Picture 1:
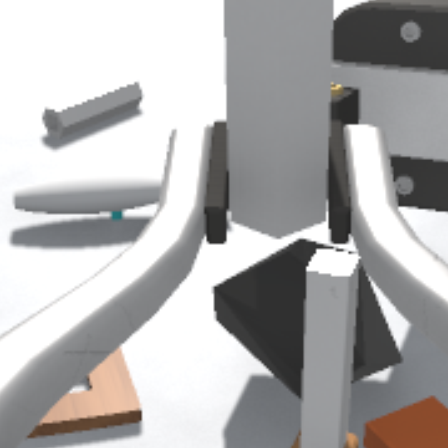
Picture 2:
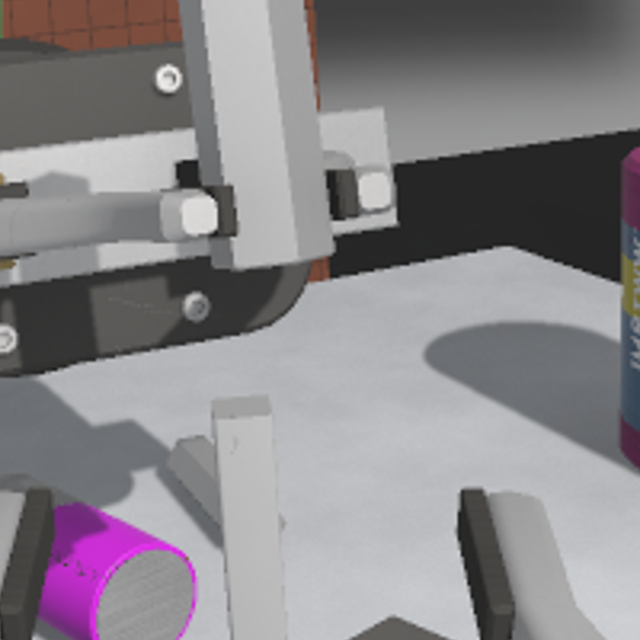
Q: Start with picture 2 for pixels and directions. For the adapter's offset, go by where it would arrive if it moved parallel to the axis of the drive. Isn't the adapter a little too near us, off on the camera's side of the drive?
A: No
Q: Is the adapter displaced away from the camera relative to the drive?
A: Yes
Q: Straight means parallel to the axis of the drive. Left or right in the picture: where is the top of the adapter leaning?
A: Left
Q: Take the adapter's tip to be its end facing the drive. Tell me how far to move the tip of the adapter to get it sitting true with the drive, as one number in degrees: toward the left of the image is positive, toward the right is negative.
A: 3.3°
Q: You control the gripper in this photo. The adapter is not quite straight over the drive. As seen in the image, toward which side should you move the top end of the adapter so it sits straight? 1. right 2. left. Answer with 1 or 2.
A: 1
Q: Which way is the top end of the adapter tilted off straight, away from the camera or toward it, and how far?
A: Away from the camera, 9.6 degrees
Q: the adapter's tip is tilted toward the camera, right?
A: yes
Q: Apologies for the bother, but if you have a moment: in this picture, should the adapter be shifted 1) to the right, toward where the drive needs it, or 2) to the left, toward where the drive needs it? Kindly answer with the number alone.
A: 2
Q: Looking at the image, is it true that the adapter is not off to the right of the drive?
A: No
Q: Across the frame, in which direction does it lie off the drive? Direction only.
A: right
